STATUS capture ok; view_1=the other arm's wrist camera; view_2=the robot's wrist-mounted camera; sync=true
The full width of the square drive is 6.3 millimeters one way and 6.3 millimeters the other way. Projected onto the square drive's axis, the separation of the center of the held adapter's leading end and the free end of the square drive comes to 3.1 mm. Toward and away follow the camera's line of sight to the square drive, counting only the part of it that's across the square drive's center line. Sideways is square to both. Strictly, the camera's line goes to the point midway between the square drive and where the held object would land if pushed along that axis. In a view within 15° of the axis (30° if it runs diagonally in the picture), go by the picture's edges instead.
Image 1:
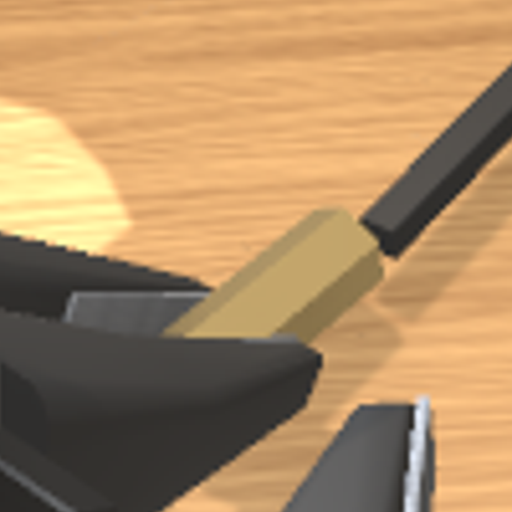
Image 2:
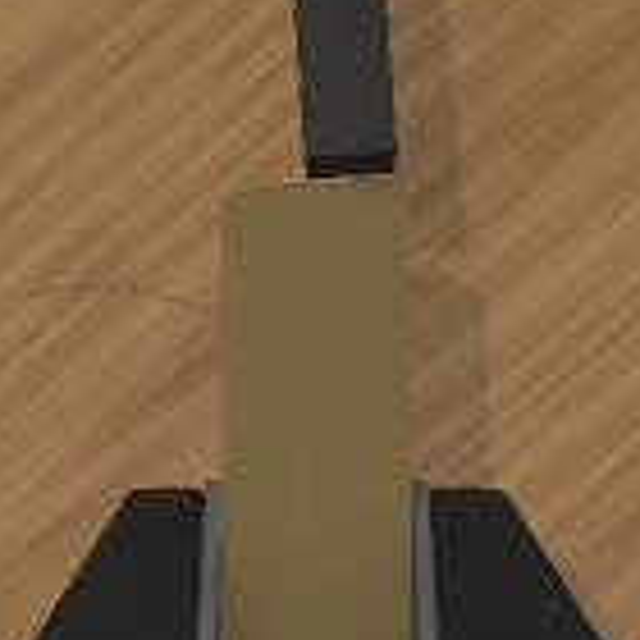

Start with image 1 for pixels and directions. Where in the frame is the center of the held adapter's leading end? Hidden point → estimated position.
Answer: (351, 242)

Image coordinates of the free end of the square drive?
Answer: (377, 238)

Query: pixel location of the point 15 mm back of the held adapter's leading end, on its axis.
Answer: (282, 300)

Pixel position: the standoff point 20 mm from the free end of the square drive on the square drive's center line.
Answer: (294, 324)

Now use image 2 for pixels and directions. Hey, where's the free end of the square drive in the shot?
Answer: (350, 165)

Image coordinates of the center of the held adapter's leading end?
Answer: (317, 208)

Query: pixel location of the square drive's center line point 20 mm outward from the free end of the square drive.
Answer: (370, 447)

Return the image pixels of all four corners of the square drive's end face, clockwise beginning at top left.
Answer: (305, 156), (397, 150), (394, 173), (305, 179)

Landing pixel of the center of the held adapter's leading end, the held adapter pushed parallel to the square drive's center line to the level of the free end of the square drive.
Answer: (314, 165)

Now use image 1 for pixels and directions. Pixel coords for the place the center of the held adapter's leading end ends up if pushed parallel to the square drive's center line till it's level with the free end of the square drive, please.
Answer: (363, 229)

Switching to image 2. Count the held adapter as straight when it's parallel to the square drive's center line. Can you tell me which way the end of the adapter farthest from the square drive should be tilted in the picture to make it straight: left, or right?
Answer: Right

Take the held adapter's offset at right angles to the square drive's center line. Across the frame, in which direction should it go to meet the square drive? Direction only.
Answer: right

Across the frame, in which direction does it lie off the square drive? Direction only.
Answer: left

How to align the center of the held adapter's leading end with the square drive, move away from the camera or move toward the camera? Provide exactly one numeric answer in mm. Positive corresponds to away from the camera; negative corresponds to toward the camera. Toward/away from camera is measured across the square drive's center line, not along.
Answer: 1

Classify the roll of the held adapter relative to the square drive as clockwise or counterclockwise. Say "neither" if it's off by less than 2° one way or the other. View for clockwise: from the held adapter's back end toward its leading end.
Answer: clockwise

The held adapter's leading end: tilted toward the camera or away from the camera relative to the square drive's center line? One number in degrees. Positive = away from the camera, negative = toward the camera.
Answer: 3

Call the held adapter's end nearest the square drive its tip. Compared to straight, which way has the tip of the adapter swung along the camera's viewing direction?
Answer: Away from the camera
